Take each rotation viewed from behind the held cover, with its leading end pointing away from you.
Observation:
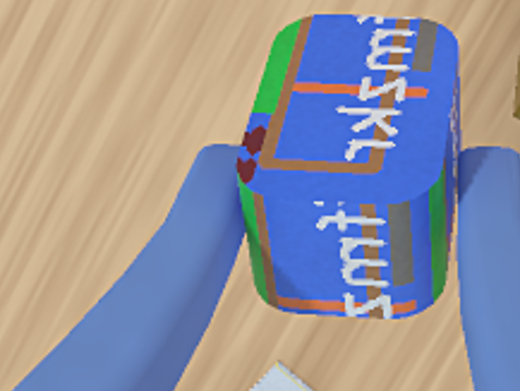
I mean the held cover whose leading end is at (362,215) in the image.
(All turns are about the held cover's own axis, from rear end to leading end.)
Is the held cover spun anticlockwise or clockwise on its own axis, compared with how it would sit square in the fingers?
clockwise
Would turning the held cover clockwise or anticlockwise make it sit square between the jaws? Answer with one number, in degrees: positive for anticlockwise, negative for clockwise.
5
